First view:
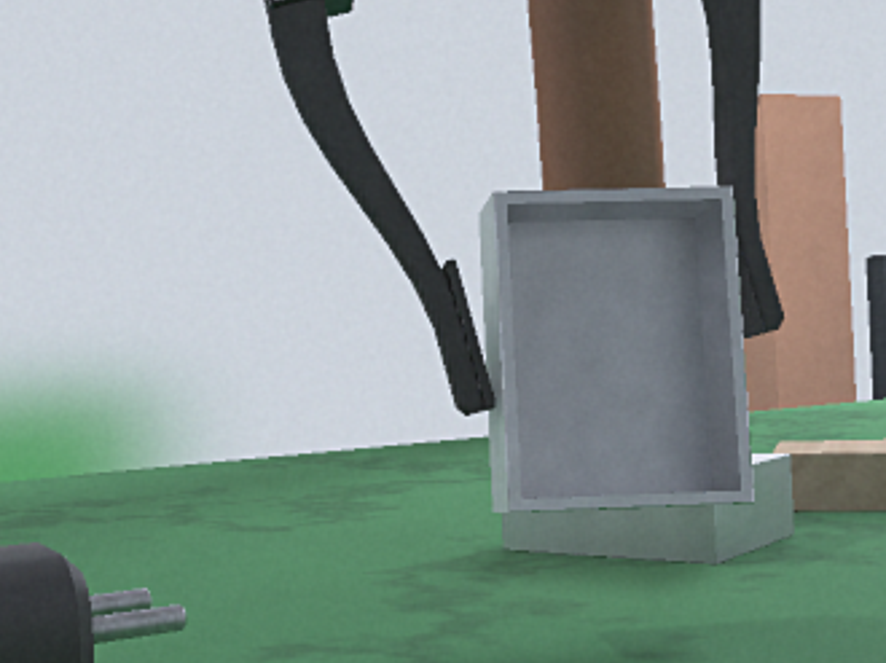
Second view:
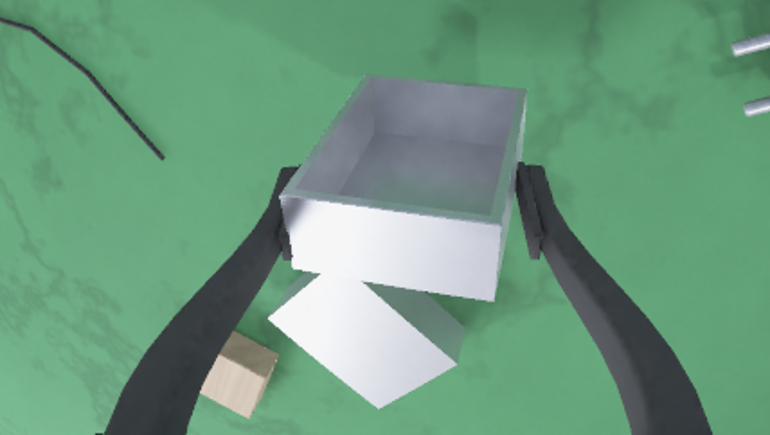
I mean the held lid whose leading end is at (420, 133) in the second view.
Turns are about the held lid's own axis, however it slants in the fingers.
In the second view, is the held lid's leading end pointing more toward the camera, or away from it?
toward

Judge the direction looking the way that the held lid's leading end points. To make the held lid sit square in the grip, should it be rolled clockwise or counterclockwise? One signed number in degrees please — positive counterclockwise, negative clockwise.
-13
